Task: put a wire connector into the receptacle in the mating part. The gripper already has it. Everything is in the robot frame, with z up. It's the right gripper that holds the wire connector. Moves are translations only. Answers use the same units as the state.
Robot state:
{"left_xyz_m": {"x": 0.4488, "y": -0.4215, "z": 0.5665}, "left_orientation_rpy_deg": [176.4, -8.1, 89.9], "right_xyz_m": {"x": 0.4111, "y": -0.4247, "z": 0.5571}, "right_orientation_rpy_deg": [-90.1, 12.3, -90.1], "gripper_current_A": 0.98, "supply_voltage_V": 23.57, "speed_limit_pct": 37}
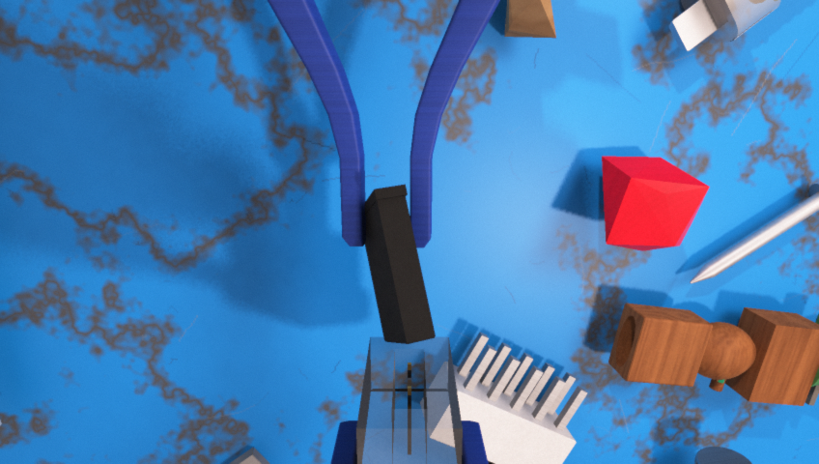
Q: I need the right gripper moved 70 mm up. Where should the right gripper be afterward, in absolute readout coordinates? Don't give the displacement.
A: {"x": 0.4111, "y": -0.4247, "z": 0.6271}
